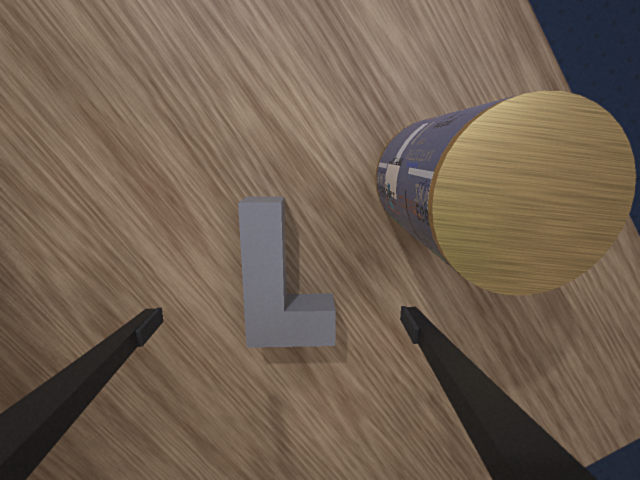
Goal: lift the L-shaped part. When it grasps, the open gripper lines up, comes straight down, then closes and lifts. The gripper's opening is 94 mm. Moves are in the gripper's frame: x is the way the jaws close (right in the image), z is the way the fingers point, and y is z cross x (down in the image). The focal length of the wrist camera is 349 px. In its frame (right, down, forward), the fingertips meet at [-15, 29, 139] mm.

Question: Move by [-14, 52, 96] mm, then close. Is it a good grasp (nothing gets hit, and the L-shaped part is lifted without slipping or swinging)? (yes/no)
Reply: yes

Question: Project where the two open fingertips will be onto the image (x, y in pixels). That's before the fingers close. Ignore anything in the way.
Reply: [206, 319] and [341, 318]

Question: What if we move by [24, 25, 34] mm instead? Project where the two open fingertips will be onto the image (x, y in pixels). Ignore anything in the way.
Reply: [243, 327] and [427, 326]

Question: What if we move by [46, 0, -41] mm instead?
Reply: [269, 378] and [591, 373]

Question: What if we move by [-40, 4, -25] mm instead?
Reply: [8, 362] and [299, 358]

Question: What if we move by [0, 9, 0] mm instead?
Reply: [165, 334] and [398, 332]
